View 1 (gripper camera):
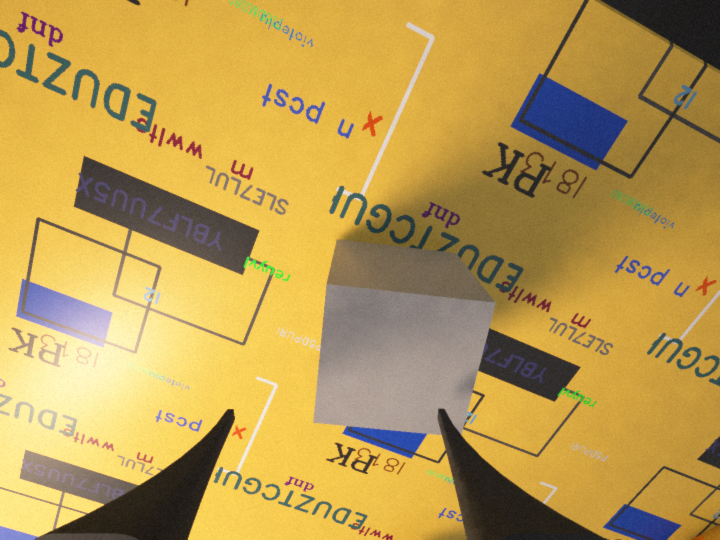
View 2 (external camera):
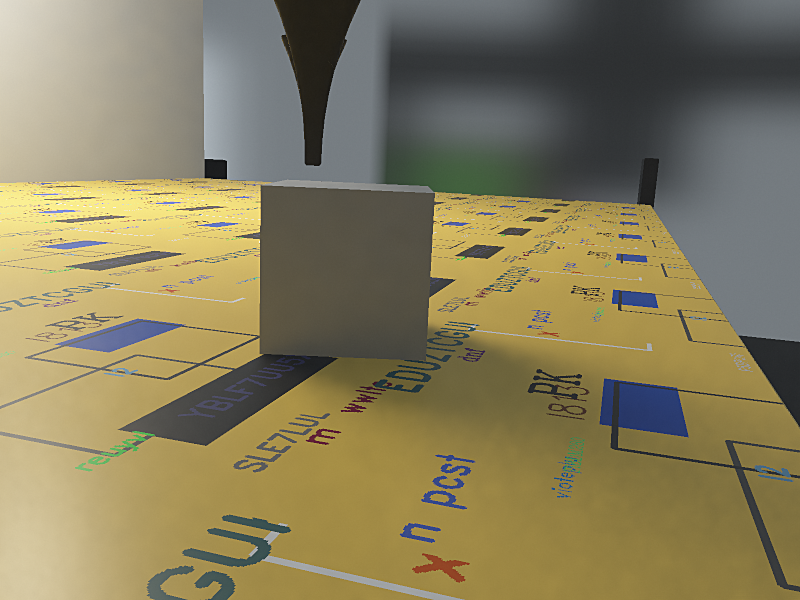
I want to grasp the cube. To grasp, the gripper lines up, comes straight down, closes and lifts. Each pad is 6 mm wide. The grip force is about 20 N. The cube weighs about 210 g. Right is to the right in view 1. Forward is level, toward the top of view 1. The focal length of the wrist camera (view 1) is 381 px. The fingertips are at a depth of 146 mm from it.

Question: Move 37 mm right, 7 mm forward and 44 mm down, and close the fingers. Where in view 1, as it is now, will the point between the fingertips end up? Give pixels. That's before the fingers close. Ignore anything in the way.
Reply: (418, 339)

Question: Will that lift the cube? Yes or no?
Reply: No
